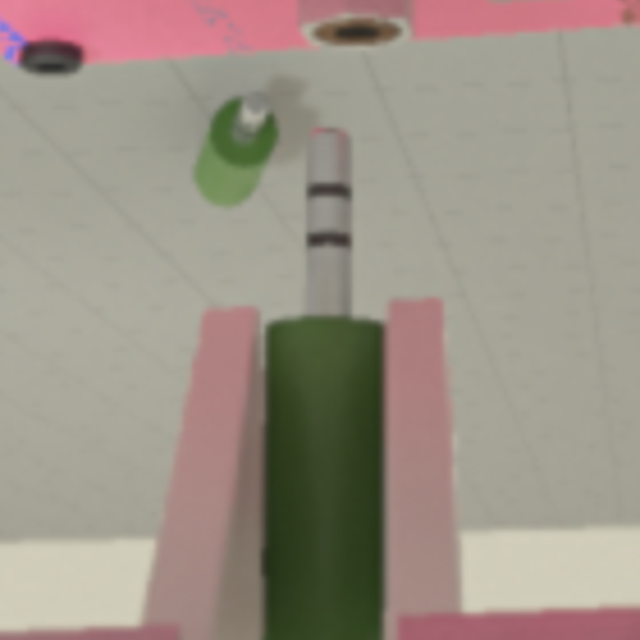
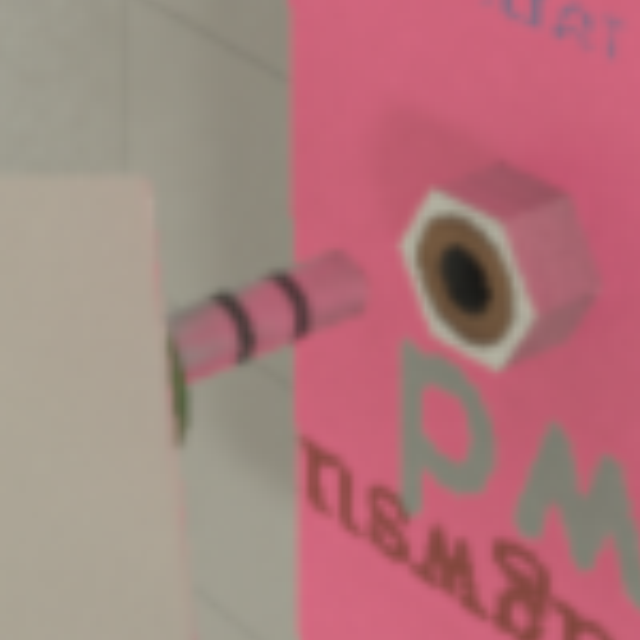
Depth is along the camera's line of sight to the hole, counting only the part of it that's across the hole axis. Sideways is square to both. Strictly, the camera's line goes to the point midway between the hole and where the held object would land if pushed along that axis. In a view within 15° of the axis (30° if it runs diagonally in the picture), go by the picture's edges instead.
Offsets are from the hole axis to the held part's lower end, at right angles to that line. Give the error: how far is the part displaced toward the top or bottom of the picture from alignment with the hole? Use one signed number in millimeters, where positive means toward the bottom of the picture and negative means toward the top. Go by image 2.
-2 mm
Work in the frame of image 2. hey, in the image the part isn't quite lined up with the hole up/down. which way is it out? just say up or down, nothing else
up
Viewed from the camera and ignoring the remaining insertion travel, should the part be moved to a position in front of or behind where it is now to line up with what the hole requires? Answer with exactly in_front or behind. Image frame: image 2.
behind
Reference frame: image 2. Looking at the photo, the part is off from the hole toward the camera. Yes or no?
Yes
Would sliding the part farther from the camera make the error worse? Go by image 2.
No
